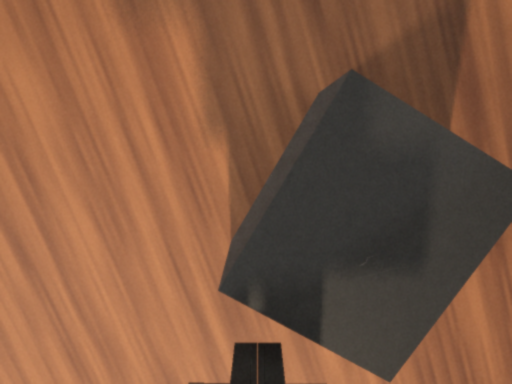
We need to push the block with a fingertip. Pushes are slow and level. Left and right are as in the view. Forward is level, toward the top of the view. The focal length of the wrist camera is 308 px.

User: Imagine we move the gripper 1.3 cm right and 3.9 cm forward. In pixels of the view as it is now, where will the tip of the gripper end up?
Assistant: (298, 268)

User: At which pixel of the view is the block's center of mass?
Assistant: (350, 219)

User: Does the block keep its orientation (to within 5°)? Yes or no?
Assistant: No
